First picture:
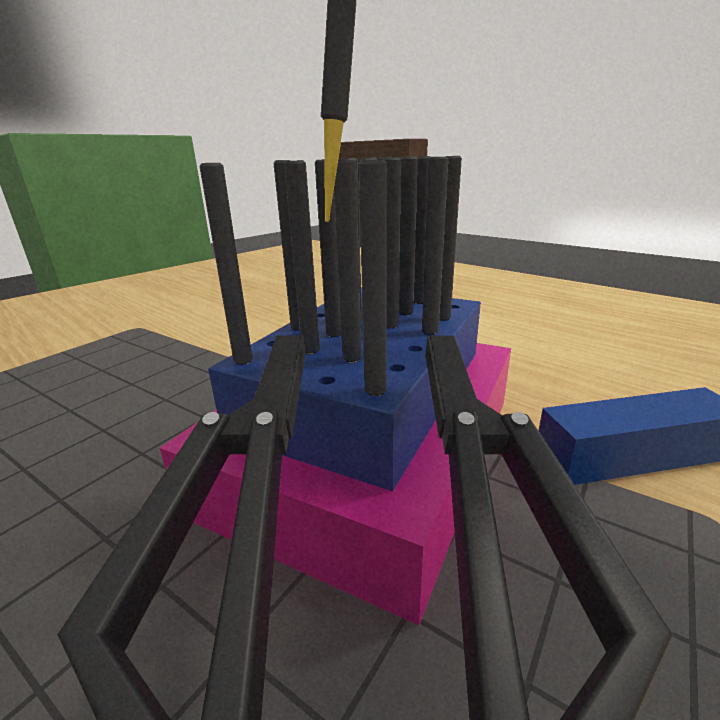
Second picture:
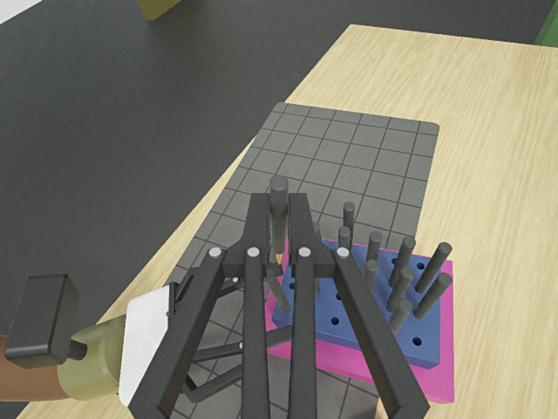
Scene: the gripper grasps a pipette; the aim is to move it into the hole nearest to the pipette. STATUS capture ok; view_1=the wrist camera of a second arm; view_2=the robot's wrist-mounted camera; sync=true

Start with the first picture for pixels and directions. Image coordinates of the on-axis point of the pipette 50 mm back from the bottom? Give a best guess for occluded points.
(339, 44)

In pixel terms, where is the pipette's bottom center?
(327, 221)

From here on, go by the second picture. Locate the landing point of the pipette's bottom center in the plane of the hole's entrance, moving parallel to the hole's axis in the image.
(290, 290)

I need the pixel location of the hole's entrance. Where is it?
(292, 286)

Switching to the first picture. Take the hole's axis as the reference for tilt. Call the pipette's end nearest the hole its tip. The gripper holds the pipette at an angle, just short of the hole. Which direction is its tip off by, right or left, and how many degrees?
Left, 8 degrees

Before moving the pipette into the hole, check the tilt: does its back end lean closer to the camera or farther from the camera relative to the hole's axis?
farther

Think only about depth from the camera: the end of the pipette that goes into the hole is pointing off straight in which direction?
Toward the camera

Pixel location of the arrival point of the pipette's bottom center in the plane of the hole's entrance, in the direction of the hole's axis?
(336, 383)

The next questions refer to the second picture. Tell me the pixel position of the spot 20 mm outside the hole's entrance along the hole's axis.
(289, 277)

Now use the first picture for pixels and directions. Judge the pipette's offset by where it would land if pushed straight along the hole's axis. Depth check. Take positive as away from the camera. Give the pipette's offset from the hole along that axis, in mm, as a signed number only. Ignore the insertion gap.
-3

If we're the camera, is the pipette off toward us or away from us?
toward us

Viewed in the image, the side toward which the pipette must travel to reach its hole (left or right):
Left

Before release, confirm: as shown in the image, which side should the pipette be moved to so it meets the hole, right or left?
Left

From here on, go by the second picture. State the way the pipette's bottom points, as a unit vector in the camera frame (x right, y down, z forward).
[0.00, 0.48, 0.88]

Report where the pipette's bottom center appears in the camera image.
(279, 263)

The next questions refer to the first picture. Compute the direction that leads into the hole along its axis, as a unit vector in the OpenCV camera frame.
[0.02, 0.90, 0.43]

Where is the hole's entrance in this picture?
(326, 380)

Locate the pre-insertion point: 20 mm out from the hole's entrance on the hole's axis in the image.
(323, 333)

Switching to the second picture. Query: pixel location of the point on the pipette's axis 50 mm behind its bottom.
(279, 236)
